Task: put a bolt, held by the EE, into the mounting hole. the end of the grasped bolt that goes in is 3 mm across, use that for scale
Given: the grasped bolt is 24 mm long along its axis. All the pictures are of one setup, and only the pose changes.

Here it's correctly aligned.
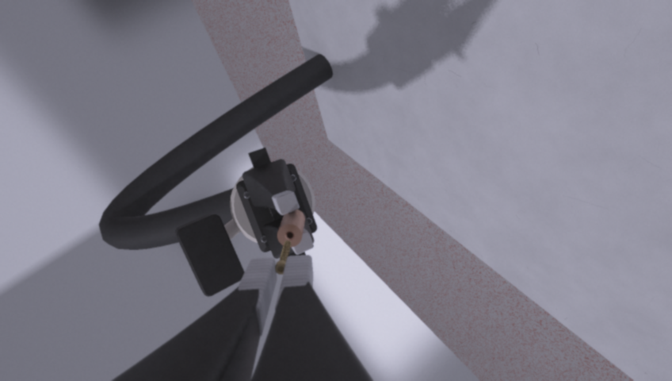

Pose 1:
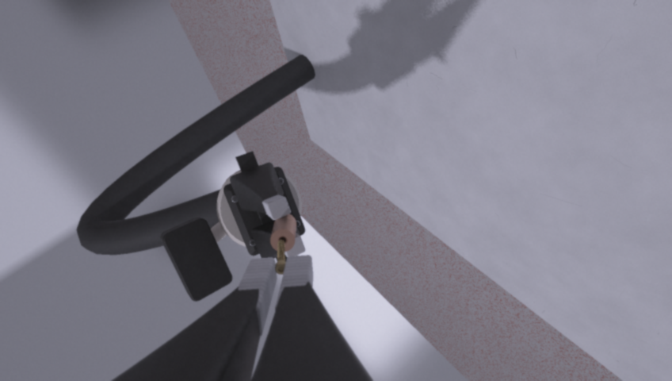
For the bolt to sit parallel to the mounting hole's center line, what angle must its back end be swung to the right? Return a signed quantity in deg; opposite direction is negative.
-4
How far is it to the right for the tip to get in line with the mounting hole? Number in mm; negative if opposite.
+0.5
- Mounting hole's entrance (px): [282, 240]
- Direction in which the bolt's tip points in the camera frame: [-0.15, -0.25, 0.96]

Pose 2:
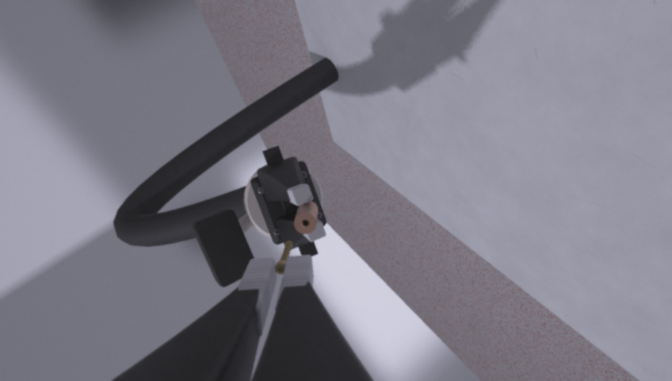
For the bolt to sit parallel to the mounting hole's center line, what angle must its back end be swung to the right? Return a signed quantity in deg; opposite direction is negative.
+1
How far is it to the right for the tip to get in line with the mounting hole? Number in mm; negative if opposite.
+5.1
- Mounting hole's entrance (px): [305, 223]
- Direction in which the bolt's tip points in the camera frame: [-0.01, -0.23, 0.97]

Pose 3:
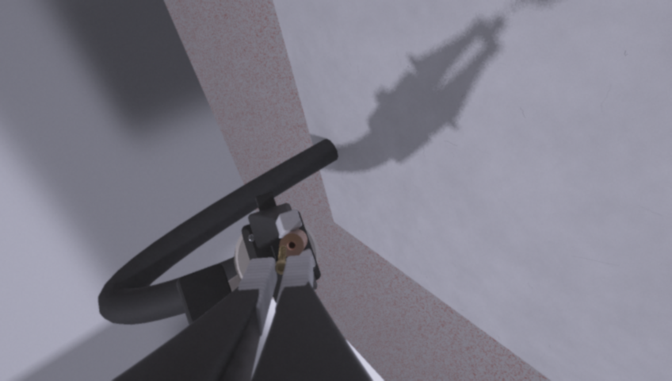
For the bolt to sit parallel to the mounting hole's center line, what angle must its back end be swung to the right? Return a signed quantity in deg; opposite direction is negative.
-6
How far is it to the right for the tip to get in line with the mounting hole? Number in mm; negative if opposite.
+2.7
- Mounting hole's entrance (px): [291, 245]
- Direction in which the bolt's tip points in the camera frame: [-0.12, -0.13, 0.98]

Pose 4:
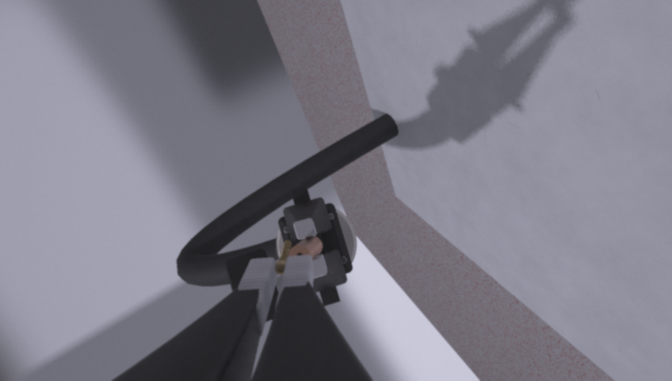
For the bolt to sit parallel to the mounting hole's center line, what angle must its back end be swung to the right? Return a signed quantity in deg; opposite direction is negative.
-13
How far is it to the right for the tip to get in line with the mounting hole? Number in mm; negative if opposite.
+0.3
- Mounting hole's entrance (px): [299, 256]
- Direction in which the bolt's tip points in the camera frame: [-0.03, -0.24, 0.97]

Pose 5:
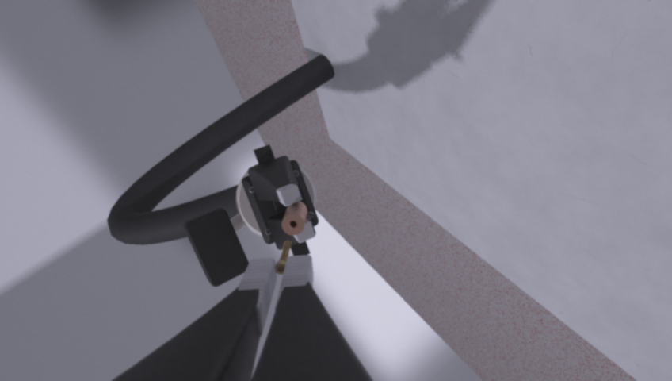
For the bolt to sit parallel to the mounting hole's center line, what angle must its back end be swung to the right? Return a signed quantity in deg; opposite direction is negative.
0
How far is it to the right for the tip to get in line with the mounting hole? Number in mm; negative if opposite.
+0.1
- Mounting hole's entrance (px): [293, 224]
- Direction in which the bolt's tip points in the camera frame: [-0.03, -0.24, 0.97]

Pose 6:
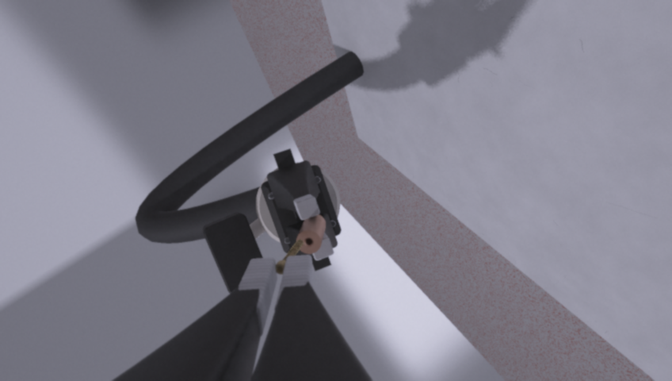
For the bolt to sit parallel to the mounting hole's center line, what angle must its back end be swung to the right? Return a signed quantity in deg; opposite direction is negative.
+8
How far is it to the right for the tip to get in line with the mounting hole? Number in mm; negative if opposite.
+3.4
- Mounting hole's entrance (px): [308, 242]
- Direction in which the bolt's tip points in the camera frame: [0.21, -0.26, 0.94]

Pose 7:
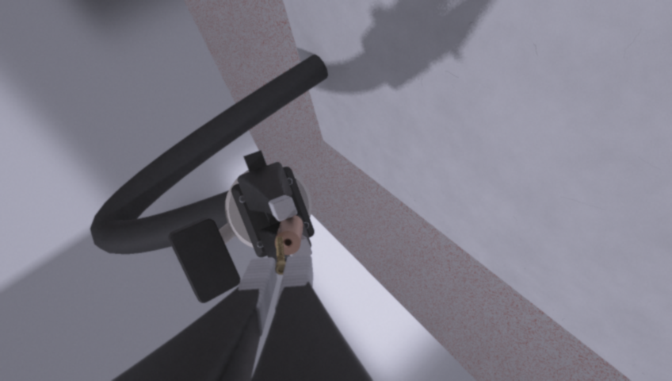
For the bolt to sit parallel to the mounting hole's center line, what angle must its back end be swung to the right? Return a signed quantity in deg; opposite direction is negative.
-9
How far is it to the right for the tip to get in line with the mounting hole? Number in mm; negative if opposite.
+3.8
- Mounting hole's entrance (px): [287, 243]
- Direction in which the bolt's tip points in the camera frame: [-0.18, -0.33, 0.93]
